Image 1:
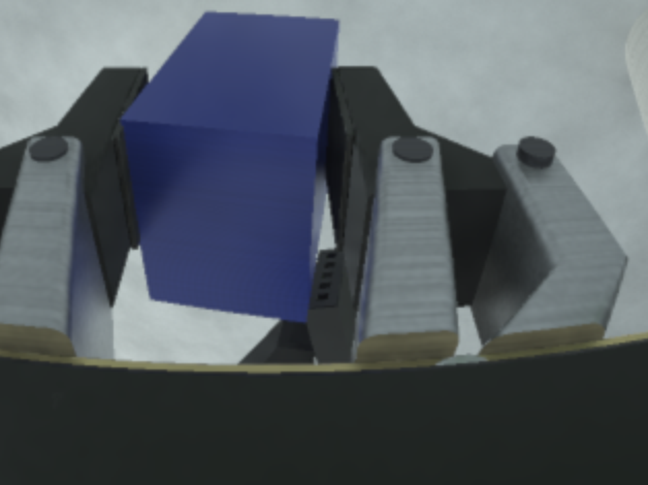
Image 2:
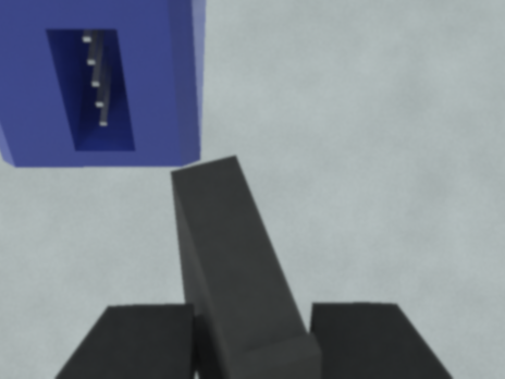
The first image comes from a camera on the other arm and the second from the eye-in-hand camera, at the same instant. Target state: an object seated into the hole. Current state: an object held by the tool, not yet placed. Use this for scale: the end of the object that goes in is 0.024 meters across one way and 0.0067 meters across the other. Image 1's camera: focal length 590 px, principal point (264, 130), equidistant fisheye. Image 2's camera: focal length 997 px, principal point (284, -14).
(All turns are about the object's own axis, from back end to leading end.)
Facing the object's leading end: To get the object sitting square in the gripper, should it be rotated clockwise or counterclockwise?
Counterclockwise

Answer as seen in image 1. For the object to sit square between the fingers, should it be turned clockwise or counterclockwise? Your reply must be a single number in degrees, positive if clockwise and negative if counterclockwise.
-2

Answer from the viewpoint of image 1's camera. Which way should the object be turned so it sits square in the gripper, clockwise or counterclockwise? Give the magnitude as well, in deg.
Counterclockwise, 2°
